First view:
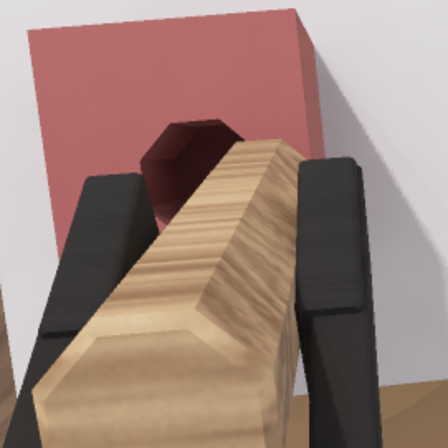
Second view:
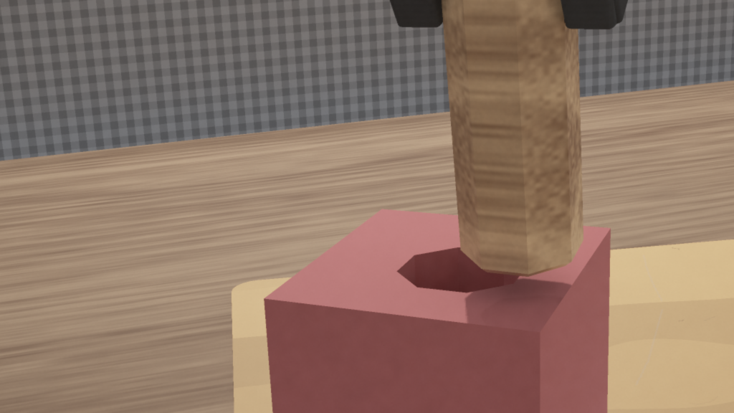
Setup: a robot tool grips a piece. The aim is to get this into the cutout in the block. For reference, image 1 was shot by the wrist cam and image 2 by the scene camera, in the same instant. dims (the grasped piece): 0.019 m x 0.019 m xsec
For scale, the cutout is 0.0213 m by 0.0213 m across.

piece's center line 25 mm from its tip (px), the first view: [251, 224]
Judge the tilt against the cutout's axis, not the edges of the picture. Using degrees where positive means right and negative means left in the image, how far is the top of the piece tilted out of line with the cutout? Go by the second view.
-2.5°
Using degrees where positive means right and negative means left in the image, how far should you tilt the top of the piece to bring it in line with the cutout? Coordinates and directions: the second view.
2.5°
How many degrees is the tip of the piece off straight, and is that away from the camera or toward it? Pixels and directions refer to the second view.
8.1°, away from the camera
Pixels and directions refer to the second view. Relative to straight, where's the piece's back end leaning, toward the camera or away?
It's leaning toward the camera.
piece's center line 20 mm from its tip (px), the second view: [516, 141]
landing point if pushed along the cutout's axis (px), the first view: [268, 191]
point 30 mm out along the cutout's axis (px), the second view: [458, 101]
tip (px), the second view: [522, 251]
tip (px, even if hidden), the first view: [265, 192]
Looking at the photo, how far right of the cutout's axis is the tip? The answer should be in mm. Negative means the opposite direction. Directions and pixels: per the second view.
10
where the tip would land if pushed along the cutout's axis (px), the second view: [522, 282]
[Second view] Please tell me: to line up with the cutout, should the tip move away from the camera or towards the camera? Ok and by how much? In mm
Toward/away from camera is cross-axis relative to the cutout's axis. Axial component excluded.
away, 7 mm
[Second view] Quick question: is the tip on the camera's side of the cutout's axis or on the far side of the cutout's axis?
camera's side
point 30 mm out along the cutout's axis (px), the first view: [167, 186]
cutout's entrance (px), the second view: [462, 268]
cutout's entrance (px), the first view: [201, 179]
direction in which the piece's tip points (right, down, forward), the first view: [-0.09, -0.26, 0.96]
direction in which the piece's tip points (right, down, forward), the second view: [0.10, 0.90, 0.42]
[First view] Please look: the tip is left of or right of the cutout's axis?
right
